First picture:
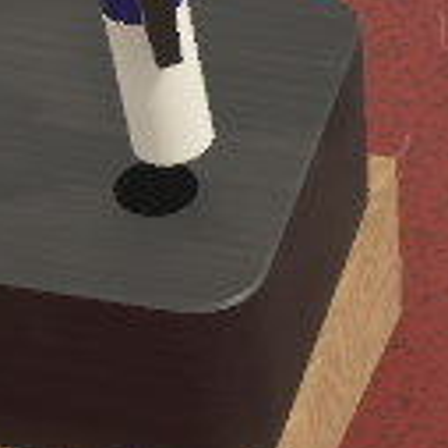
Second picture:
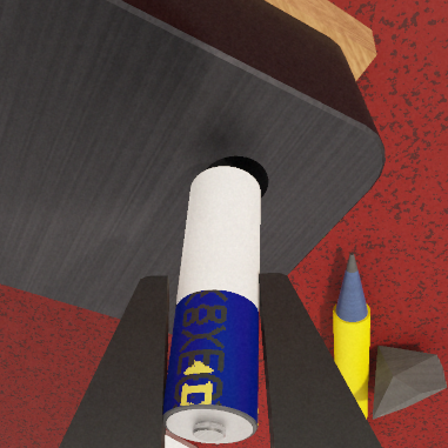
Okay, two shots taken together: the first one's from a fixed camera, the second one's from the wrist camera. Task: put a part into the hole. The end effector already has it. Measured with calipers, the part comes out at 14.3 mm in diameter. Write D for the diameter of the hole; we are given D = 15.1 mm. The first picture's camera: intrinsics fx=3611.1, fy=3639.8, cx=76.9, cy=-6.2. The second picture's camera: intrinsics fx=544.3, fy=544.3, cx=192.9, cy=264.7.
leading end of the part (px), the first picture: (173, 141)
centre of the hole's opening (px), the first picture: (156, 187)
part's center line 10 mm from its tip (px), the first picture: (163, 95)
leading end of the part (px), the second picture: (225, 191)
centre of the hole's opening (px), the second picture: (234, 184)
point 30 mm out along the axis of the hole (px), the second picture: (244, 287)
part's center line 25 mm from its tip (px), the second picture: (218, 290)
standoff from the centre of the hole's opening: 7.6 mm
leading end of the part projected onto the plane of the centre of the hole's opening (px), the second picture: (223, 169)
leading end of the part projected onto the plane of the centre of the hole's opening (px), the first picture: (176, 174)
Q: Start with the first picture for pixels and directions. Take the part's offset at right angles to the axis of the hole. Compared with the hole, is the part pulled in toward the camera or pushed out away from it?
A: Pushed out
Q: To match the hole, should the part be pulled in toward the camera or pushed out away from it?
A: Pulled in
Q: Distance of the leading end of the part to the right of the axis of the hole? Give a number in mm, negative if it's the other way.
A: 3.8
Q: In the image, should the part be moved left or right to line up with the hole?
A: Left
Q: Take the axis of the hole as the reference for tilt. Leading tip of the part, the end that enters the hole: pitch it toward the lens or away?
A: Away
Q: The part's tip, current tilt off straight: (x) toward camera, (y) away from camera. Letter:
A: x
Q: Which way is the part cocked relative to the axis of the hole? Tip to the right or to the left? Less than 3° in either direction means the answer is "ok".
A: right
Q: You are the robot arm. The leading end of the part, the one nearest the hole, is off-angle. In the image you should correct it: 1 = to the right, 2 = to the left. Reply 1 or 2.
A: 2
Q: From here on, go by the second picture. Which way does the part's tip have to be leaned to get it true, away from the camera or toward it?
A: Away
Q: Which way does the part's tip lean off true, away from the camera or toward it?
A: Toward
